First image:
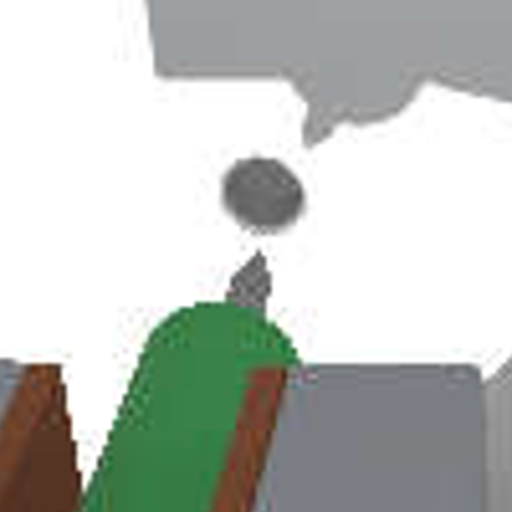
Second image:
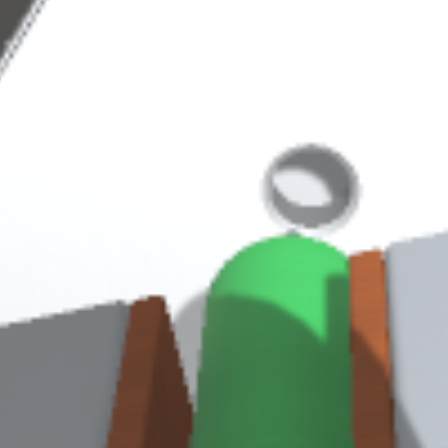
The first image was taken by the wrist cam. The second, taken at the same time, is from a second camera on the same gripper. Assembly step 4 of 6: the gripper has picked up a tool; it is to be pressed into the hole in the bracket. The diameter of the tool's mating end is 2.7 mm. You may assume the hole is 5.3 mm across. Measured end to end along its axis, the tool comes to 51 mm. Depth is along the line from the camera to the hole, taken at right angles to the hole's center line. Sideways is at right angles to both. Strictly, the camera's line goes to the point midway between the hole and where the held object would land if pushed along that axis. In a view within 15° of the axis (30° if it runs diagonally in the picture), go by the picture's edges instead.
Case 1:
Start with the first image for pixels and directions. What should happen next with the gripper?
Shift the tool 1 mm to the left. Then guide it straight in.
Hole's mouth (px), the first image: [262, 196]
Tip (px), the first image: [261, 252]
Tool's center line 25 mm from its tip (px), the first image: [191, 468]
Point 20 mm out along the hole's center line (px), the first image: [211, 347]
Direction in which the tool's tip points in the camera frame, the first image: [0.03, -0.58, 0.81]
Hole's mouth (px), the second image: [311, 191]
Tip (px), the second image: [292, 232]
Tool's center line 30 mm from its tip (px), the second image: [287, 415]
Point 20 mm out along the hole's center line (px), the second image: [310, 297]
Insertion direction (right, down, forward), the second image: [-0.01, -0.30, 0.95]
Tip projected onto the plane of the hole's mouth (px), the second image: [293, 193]
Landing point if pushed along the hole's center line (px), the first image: [279, 197]
